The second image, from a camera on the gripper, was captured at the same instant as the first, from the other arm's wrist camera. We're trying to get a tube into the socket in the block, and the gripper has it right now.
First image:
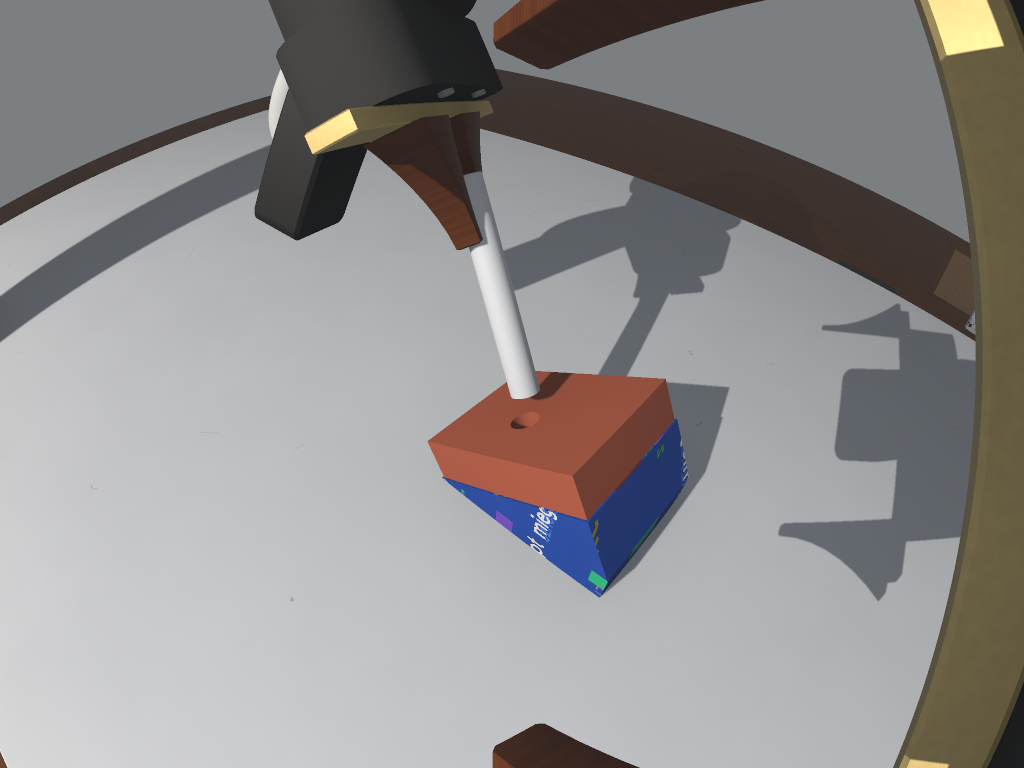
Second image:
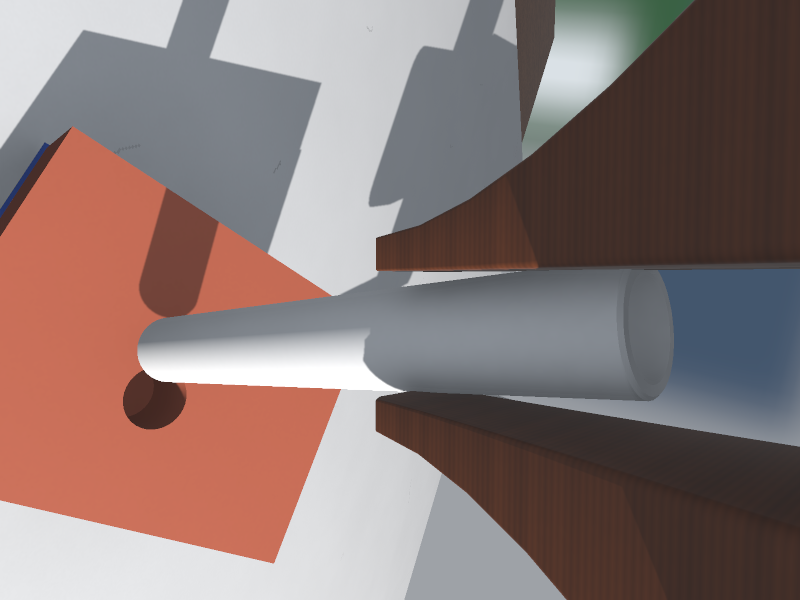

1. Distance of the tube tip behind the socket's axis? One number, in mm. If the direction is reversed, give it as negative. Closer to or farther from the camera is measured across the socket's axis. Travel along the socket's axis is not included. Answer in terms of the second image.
-2.7

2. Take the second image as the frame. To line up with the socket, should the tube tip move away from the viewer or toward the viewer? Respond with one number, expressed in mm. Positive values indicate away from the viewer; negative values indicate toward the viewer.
2.7

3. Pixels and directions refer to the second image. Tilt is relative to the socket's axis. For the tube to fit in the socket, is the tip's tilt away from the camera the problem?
No

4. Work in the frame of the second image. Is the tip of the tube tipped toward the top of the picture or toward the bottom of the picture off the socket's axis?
Down

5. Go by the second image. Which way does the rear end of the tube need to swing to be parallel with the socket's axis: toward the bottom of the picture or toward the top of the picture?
Down

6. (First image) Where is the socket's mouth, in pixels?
[525, 420]

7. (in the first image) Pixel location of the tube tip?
[525, 392]

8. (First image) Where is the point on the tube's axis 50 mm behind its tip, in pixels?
[489, 260]

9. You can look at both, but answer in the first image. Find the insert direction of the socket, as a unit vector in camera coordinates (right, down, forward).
[0.32, 0.87, 0.38]

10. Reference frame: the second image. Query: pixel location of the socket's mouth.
[155, 397]

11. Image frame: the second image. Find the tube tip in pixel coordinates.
[169, 349]

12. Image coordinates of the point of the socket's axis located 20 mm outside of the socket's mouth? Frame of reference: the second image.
[205, 412]

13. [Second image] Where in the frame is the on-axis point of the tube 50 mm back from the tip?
[372, 340]

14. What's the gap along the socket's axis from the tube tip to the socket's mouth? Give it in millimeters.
6.6 mm

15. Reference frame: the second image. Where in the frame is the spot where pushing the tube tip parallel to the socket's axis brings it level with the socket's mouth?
[155, 347]

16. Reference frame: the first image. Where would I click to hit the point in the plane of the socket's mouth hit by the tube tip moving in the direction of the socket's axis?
[530, 407]

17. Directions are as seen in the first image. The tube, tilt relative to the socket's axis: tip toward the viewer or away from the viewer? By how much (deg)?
Toward, 2.4°

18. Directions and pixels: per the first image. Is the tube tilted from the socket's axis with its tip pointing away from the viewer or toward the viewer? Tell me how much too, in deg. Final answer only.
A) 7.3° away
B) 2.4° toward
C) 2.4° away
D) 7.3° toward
B
